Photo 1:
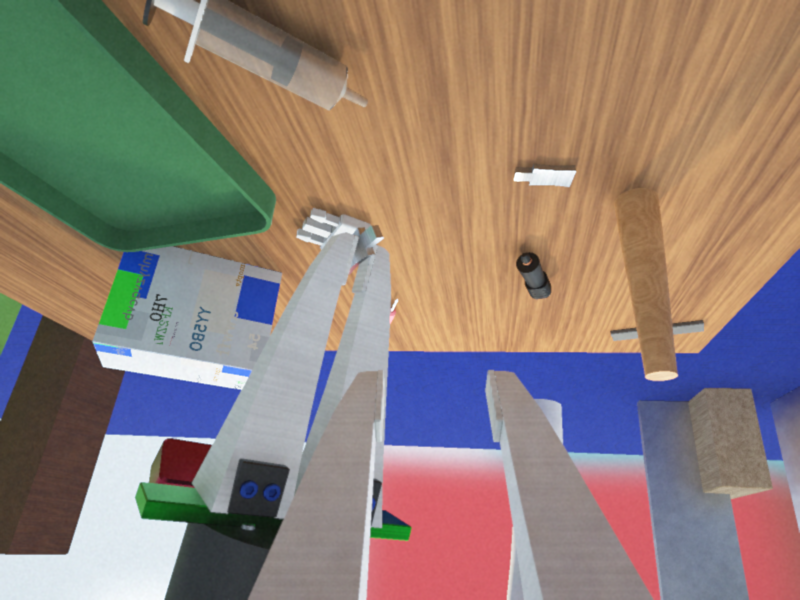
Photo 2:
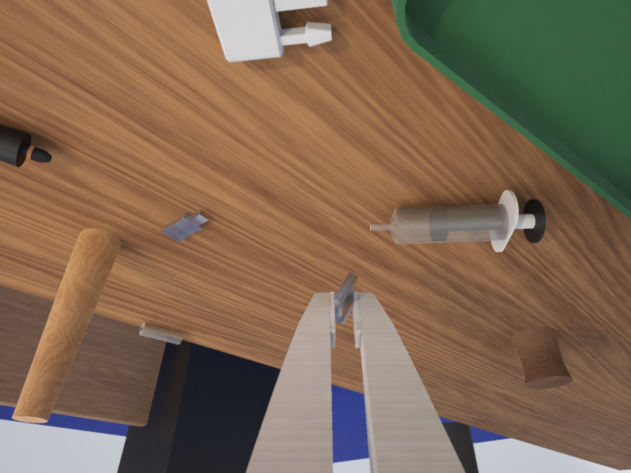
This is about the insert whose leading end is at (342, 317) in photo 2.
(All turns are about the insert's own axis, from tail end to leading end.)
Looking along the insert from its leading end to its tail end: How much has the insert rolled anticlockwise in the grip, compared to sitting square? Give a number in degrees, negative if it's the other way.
30
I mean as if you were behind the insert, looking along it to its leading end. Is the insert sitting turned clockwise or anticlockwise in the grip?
clockwise
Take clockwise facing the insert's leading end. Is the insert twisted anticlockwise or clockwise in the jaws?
anticlockwise
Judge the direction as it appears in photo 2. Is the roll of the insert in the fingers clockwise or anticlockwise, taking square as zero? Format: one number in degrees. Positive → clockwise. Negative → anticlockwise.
30
